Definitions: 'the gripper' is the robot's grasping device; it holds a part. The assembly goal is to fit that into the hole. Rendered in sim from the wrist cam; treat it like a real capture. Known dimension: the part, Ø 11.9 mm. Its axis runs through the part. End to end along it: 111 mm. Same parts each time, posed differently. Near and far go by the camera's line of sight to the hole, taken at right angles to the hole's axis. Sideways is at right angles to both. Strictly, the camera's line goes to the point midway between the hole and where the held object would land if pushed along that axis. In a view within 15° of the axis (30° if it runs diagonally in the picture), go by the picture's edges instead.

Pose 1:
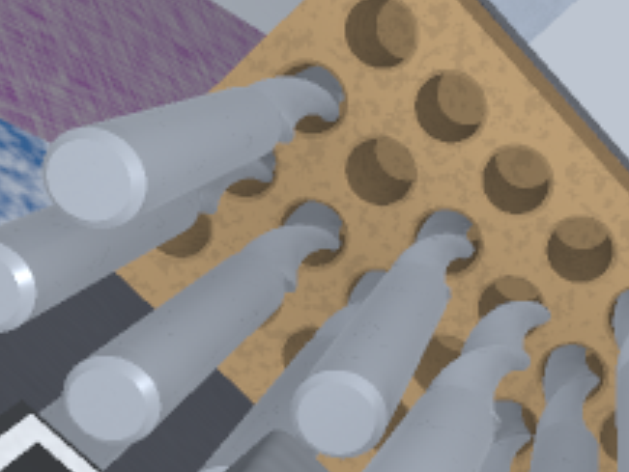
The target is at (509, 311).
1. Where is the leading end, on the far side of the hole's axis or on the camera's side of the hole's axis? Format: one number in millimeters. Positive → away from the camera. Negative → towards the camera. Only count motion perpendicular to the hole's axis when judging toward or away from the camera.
-3.4
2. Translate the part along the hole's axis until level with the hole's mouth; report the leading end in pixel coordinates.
(525, 299)

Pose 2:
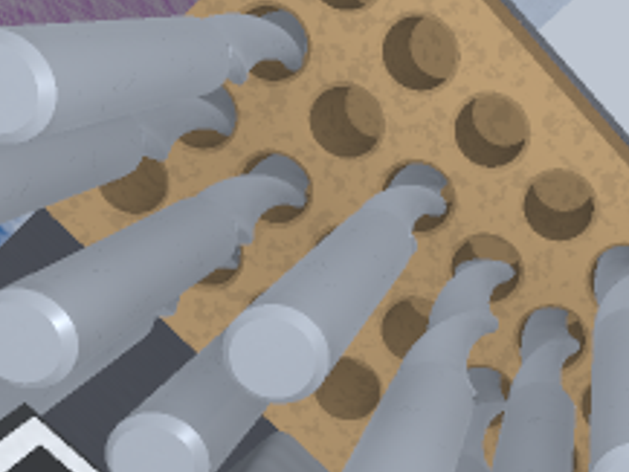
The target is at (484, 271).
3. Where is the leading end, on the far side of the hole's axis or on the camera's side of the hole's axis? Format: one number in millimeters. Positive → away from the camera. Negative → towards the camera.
0.0
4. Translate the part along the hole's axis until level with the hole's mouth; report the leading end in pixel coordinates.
(484, 271)

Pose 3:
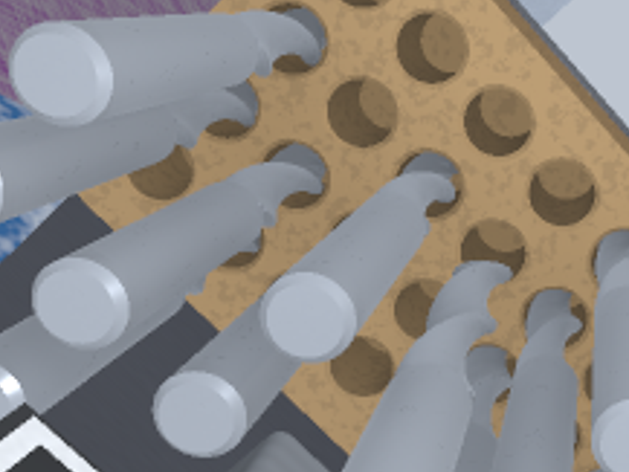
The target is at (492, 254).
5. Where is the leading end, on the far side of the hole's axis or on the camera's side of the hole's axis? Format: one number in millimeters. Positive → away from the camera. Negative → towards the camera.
+0.8
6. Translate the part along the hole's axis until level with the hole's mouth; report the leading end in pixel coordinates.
(489, 257)

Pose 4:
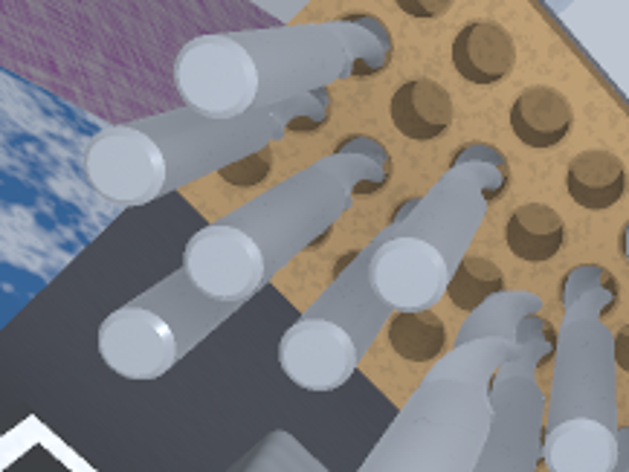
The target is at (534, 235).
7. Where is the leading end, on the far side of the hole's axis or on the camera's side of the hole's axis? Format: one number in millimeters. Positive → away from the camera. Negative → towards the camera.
+4.4
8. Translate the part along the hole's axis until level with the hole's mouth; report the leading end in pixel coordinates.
(528, 251)

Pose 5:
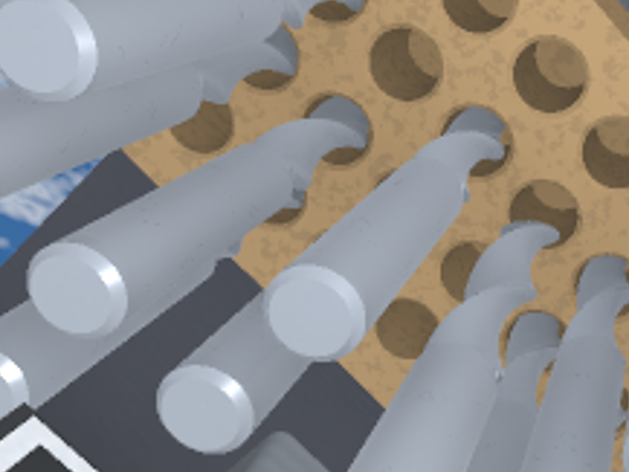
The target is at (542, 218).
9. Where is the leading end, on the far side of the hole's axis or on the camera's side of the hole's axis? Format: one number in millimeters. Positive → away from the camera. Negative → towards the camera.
+3.1
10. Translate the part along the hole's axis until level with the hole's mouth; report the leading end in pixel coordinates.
(532, 229)

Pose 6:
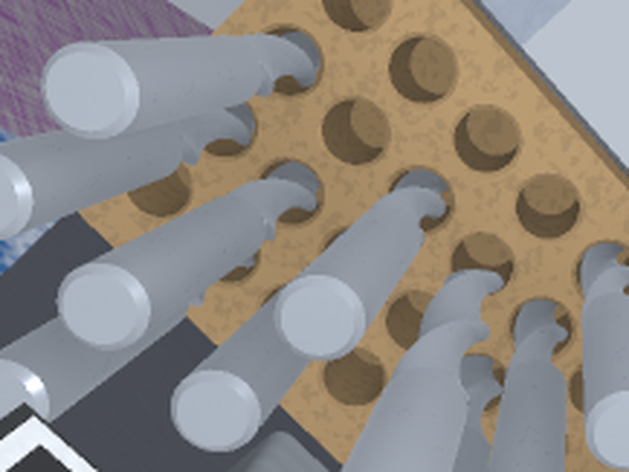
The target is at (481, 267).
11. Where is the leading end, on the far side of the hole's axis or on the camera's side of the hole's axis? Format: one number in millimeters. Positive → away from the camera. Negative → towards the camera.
-2.0
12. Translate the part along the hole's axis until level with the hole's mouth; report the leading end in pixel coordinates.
(483, 258)

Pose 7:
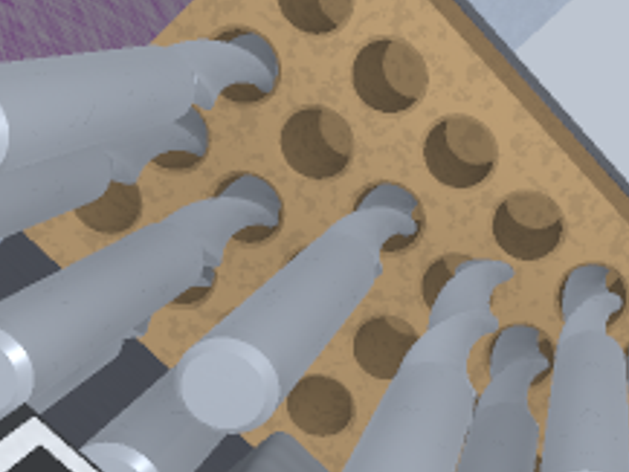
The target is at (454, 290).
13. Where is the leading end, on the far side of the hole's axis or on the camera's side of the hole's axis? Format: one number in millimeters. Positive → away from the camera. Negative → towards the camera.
-6.7
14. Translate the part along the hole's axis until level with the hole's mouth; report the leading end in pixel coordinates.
(485, 269)

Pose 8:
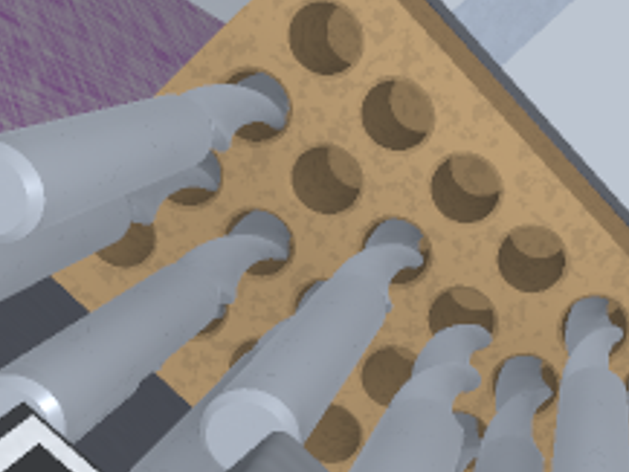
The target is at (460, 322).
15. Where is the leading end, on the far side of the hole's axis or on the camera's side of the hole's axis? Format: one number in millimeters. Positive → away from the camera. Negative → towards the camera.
+1.0
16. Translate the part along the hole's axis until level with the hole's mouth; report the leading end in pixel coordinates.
(466, 329)
